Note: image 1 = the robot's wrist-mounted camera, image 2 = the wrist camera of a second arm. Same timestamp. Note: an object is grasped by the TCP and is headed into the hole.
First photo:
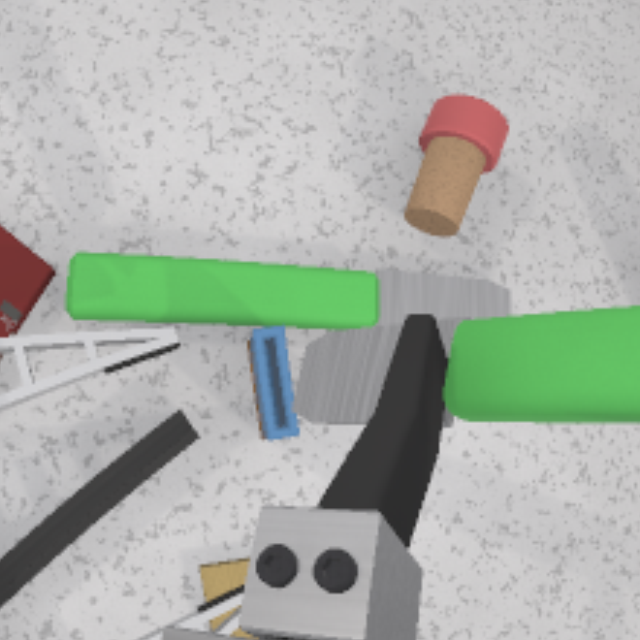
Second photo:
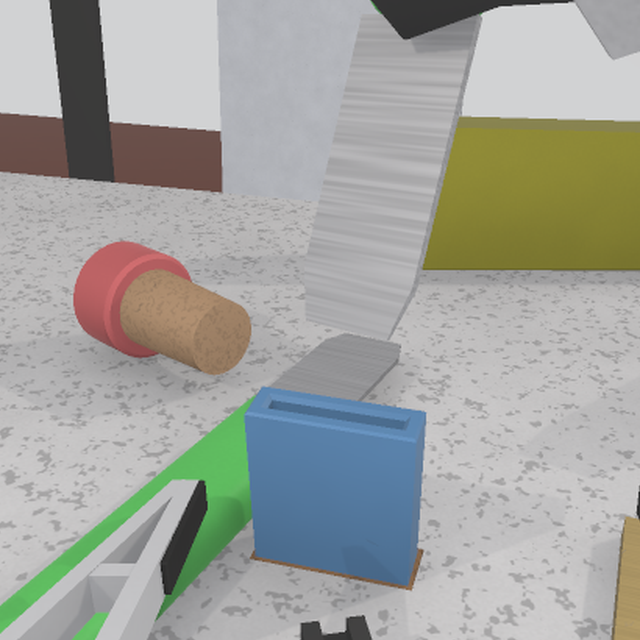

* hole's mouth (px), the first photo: [275, 382]
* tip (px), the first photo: [299, 377]
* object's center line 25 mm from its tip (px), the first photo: [376, 374]
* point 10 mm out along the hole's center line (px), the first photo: [278, 380]
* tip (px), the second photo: [345, 330]
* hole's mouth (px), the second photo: [335, 411]
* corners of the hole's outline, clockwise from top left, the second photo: [272, 396], [405, 417], [402, 427], [266, 405]
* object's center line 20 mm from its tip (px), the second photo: [377, 196]
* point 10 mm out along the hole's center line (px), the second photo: [335, 354]
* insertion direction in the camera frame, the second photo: [-0.02, 0.83, 0.56]
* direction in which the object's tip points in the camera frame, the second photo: [-0.23, 0.97, 0.08]
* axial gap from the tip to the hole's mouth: 11.4 mm
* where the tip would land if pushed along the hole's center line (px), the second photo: [345, 394]
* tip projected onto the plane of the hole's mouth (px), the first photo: [295, 380]
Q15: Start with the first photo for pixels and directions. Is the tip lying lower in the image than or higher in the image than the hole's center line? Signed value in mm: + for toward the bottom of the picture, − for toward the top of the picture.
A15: -0.5
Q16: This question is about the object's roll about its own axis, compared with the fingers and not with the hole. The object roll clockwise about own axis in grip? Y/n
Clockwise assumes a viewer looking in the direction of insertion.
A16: yes
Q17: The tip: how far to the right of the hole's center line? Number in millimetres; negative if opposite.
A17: 4.7
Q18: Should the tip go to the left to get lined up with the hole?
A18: yes
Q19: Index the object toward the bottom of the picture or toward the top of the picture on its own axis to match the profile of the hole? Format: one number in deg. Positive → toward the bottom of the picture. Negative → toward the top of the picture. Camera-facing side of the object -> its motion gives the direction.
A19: 24.5
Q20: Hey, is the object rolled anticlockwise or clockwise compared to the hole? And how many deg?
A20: clockwise, 24.5°
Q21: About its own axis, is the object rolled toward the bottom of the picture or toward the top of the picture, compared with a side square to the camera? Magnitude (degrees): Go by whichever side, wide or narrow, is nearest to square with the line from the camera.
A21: up, 19.5°
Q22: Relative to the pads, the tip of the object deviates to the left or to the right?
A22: left
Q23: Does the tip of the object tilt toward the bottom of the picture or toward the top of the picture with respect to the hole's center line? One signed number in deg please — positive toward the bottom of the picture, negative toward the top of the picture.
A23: -0.4
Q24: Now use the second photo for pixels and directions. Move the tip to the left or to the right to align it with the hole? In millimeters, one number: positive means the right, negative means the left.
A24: -1.6
